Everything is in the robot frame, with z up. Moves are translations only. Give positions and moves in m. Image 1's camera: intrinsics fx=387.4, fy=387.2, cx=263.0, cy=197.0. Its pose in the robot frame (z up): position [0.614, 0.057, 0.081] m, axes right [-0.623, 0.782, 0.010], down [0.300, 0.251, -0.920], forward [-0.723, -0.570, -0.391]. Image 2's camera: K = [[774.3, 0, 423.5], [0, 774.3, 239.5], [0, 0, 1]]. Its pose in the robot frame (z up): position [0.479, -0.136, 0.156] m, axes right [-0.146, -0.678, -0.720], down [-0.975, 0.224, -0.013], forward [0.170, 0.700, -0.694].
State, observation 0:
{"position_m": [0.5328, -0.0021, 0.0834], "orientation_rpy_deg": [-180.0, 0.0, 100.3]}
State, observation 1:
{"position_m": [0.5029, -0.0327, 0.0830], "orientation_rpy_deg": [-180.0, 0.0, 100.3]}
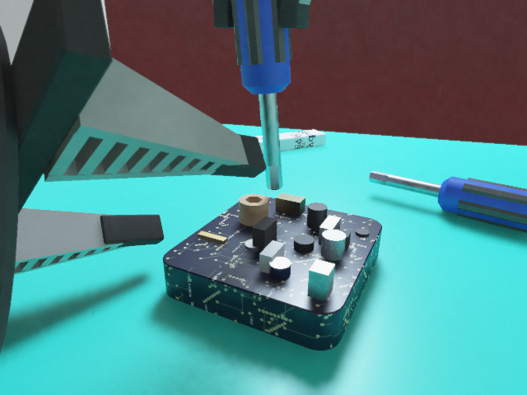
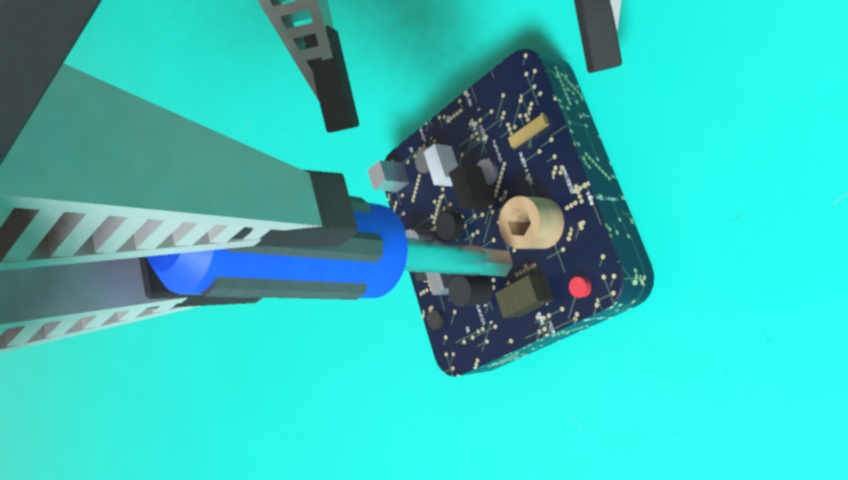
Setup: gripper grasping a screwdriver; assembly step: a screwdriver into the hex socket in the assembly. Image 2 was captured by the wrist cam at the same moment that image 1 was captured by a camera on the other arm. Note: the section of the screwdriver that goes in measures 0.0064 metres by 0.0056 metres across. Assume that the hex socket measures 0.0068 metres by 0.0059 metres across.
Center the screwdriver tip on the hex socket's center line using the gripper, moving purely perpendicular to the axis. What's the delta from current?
[0.0083, -0.0038, 0.0000]

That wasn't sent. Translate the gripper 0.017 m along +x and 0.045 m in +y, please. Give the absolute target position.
[0.5199, 0.0123, 0.0830]

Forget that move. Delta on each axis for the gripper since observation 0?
[-0.0299, -0.0306, -0.0004]

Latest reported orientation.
[-180.0, 0.0, 100.3]
